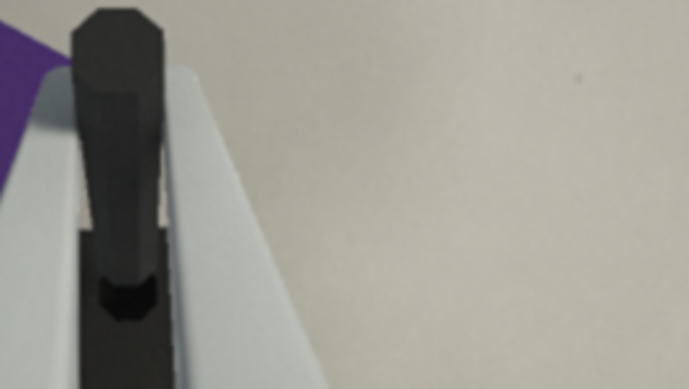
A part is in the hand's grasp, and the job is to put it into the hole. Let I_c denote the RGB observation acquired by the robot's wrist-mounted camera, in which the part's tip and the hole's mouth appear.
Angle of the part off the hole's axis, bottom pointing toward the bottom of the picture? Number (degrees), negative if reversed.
0
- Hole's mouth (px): [128, 291]
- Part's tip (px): [126, 255]
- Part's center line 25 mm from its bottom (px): [124, 208]
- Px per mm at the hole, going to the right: 5.4
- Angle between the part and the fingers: 74 deg
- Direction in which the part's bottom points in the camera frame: [0.00, 0.47, 0.88]
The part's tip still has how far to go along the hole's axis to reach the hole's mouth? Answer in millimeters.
Can't tell exactly when looking along the axis: probably 5 to 26 mm. A look from the side would settle it.
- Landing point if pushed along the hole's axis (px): [128, 291]
